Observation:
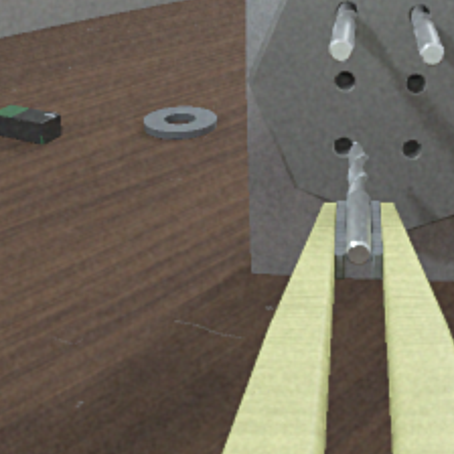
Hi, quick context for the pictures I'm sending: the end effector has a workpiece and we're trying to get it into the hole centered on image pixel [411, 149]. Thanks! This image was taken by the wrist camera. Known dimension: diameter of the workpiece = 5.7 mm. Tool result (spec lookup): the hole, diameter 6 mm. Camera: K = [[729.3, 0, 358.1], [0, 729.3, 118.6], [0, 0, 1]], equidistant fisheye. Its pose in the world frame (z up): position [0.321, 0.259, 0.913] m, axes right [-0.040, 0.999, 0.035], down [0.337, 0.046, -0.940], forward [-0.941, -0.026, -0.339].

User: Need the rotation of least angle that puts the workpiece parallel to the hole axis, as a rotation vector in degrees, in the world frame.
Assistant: [0, 2, -1]
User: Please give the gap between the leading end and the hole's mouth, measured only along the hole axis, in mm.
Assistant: 18 mm
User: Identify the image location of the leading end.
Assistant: (358, 150)
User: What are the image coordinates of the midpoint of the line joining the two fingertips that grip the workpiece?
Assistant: (358, 212)
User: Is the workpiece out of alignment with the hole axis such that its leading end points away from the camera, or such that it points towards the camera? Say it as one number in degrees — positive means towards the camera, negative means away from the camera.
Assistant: -2
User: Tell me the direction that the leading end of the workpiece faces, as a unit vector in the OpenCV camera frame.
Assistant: [0.00, -0.31, 0.95]
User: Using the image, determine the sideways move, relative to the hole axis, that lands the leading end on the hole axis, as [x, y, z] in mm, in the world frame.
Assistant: [-0.3, 16.8, -6.3]
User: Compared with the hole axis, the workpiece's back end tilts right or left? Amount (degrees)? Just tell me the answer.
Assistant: Right, 1°
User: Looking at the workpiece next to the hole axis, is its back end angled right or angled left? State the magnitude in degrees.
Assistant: Right, 1°
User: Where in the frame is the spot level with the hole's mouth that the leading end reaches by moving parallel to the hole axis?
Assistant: (359, 129)
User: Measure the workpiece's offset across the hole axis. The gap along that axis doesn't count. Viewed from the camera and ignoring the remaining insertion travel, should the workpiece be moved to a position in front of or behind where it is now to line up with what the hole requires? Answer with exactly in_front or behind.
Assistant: behind
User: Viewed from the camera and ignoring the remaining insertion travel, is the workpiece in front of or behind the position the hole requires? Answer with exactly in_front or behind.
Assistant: in_front
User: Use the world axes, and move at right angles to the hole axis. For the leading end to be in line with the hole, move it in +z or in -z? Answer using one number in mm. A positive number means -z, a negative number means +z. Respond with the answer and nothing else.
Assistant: +6
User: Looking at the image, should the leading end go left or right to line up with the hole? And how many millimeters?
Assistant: Right, 16 mm
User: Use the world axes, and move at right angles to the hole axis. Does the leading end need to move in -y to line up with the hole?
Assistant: No
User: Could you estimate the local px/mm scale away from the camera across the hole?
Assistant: 2.9
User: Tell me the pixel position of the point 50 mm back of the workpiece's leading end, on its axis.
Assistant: (358, 226)
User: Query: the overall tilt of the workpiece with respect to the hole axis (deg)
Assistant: 2°
